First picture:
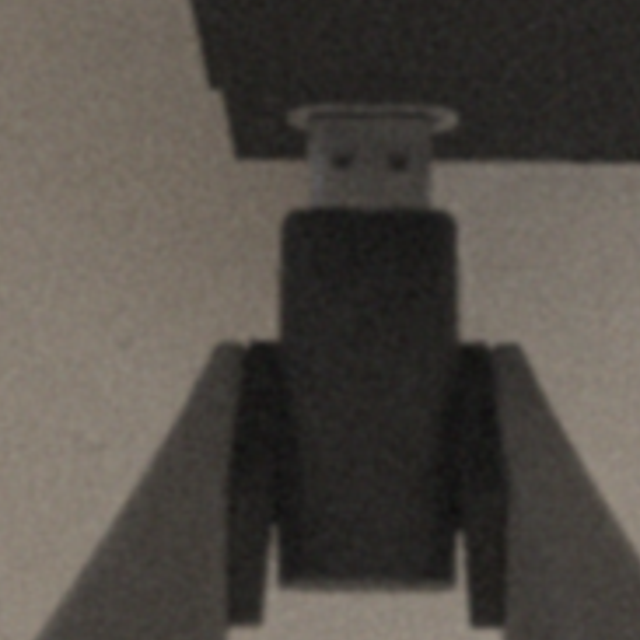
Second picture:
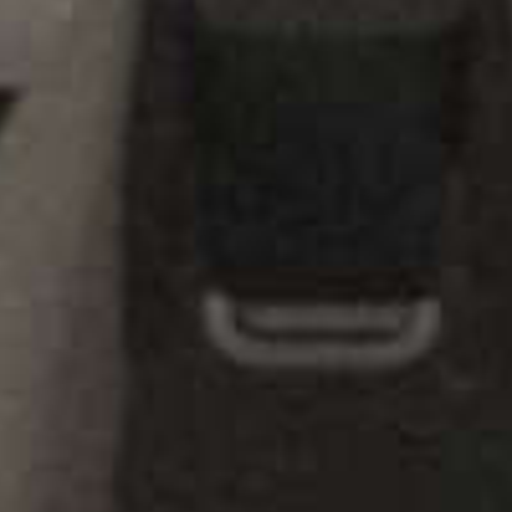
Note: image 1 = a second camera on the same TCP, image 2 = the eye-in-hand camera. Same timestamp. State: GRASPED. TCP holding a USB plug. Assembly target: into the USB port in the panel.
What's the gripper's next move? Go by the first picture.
It's lined up and straight, so push it straight in.
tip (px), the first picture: [370, 121]
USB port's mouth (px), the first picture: [373, 119]
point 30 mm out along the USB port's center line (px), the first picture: [369, 574]
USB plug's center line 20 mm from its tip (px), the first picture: [367, 417]
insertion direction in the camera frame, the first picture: [0.00, -0.94, 0.34]
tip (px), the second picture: [327, 309]
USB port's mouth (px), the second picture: [322, 312]
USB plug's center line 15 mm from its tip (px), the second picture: [327, 153]
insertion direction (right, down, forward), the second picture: [-0.02, 0.66, 0.75]
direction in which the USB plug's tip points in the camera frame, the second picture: [-0.01, 0.66, 0.75]
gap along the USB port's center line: 0.2 mm
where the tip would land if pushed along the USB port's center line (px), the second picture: [327, 311]
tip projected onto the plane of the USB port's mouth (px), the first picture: [370, 119]

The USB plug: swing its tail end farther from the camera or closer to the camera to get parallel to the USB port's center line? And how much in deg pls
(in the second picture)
0 degrees
